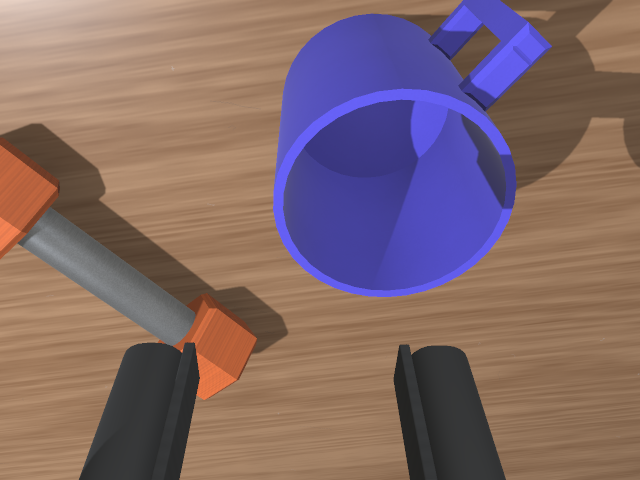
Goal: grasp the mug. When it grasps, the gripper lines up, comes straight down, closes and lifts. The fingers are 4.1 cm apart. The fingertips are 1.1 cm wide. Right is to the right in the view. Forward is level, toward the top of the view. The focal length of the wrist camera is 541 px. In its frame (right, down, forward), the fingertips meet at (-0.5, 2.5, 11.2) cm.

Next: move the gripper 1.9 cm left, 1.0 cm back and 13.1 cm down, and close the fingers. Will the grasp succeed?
Yes.
